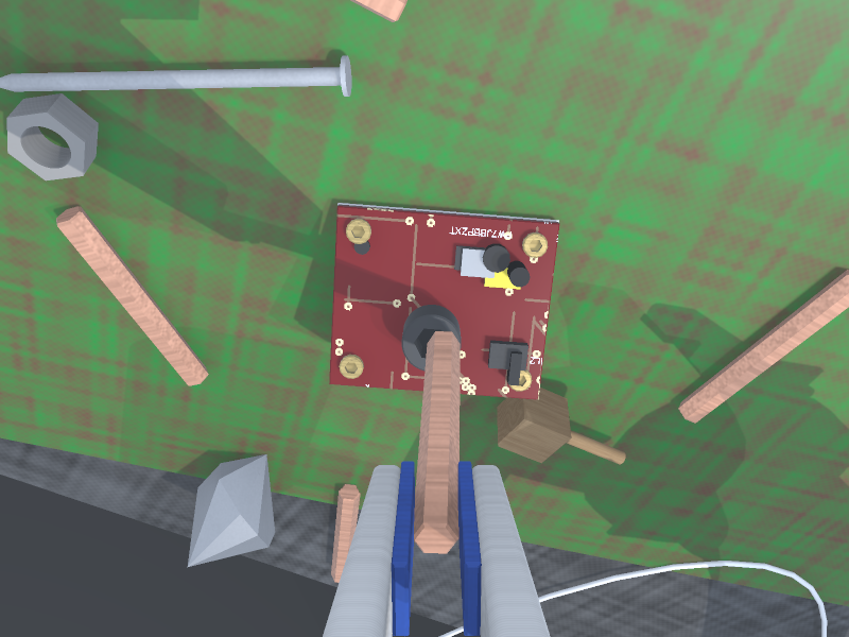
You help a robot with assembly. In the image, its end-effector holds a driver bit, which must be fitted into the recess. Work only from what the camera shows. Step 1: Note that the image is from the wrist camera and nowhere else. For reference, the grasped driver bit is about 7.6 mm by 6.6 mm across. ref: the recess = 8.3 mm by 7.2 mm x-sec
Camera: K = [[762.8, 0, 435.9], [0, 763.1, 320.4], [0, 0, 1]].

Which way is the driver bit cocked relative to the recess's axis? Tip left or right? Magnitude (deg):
Right, 2 degrees
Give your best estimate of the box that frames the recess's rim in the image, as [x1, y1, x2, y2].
[414, 328, 448, 358]
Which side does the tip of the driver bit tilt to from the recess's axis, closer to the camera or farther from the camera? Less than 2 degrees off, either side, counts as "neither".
Closer
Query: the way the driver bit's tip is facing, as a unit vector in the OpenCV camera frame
[0.03, -0.49, 0.87]
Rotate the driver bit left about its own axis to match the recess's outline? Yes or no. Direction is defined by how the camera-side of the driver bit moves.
No
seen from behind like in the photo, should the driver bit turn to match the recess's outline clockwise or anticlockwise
clockwise
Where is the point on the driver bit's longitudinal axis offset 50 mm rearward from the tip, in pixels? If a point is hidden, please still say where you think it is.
(437, 489)
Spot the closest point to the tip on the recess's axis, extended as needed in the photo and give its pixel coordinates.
(431, 346)
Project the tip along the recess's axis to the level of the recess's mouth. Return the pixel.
(443, 340)
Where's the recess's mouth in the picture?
(431, 343)
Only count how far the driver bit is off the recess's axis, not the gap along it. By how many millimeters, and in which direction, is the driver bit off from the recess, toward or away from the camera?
0.8 mm toward the camera
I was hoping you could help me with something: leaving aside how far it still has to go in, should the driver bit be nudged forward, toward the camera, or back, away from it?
back
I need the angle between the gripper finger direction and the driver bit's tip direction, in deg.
14 degrees
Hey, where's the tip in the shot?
(443, 342)
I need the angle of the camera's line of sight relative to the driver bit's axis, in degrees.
31 degrees
